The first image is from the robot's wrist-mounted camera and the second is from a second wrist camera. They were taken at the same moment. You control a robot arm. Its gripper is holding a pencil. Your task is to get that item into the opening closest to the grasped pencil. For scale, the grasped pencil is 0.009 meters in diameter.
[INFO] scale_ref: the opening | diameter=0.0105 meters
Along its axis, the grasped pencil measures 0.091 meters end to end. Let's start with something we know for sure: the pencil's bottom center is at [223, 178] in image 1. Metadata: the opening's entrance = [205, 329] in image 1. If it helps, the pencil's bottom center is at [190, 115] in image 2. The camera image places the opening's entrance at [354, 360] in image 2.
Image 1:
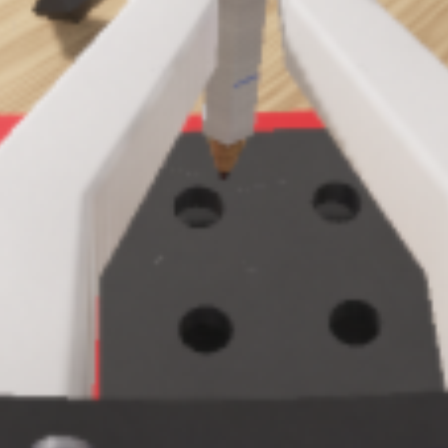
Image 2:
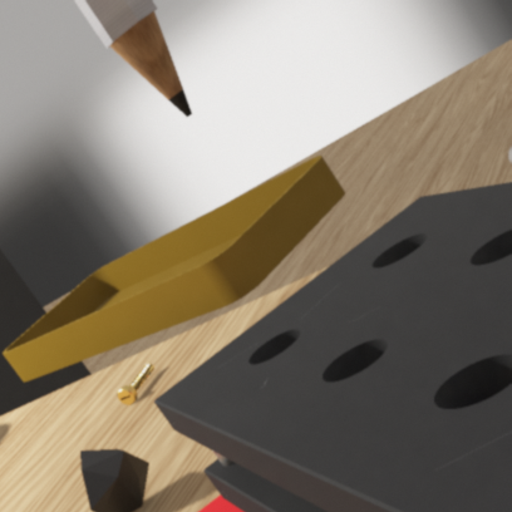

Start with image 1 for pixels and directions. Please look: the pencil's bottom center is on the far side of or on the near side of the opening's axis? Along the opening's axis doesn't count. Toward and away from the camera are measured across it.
Far side

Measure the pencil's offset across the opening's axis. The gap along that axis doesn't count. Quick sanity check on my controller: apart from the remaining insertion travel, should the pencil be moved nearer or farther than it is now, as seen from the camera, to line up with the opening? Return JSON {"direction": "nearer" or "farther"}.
{"direction": "nearer"}

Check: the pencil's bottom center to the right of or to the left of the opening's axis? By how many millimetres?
Right, 1.1 mm

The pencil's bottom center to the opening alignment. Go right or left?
Left

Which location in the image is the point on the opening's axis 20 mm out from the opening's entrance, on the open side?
[209, 276]

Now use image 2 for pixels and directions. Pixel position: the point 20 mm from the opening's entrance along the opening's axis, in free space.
[281, 251]

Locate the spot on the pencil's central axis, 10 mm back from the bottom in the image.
[151, 57]

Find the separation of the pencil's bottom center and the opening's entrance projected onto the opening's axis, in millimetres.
43.3 mm

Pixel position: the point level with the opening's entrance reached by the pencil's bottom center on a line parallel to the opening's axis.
[347, 351]

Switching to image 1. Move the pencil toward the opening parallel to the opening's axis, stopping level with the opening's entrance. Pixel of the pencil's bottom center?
[213, 307]

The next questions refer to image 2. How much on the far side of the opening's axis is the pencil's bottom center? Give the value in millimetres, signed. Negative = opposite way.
5.1

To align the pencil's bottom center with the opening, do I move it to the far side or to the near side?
Near side
